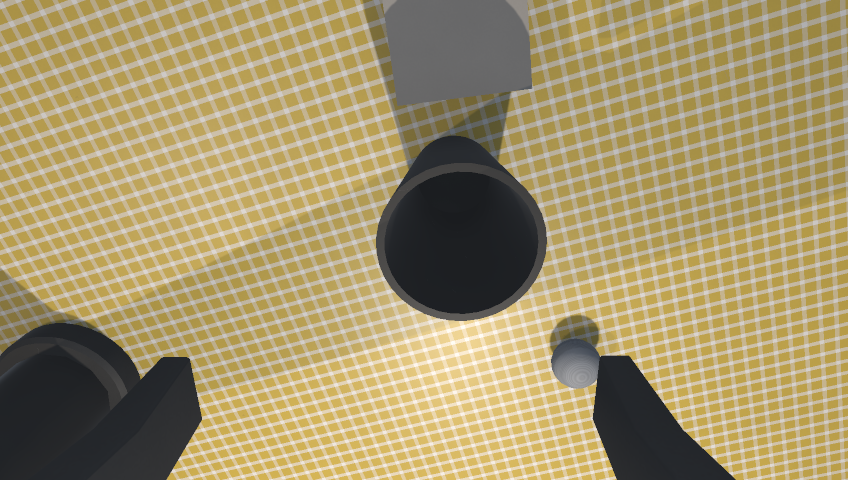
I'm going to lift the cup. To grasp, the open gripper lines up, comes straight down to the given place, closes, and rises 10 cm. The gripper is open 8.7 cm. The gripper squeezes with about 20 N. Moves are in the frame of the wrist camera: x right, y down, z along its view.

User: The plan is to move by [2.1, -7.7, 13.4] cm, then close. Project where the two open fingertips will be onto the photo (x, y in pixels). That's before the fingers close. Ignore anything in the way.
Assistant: [360, 145] and [550, 142]

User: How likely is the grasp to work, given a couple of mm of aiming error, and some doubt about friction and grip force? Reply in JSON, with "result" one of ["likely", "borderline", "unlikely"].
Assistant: {"result": "unlikely"}

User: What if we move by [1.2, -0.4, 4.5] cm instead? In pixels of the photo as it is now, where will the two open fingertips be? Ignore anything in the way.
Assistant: [299, 337] and [590, 335]

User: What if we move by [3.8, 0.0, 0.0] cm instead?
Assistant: [369, 389] and [772, 388]

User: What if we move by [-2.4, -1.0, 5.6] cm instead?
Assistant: [193, 311] and [465, 309]

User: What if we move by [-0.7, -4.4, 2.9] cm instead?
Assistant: [216, 199] and [537, 195]

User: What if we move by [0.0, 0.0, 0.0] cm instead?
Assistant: [195, 389] and [595, 388]

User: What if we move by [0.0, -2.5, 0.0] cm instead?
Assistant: [196, 276] and [596, 272]
